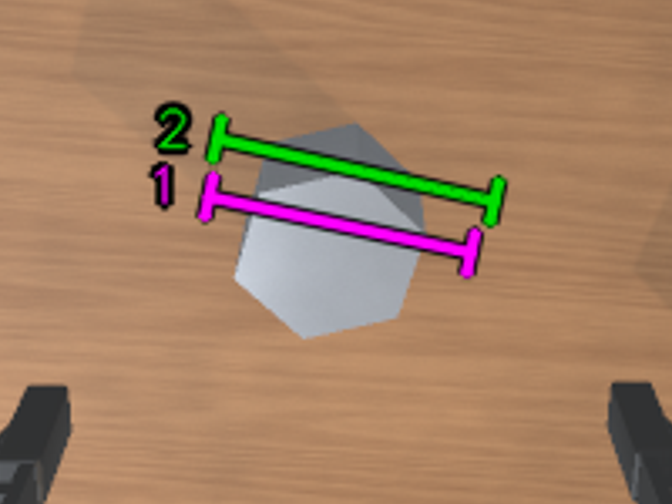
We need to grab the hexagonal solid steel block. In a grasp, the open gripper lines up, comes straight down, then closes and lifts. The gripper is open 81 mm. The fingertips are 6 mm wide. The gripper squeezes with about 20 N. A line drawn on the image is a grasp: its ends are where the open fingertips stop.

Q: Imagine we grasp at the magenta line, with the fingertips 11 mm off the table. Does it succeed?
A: Yes
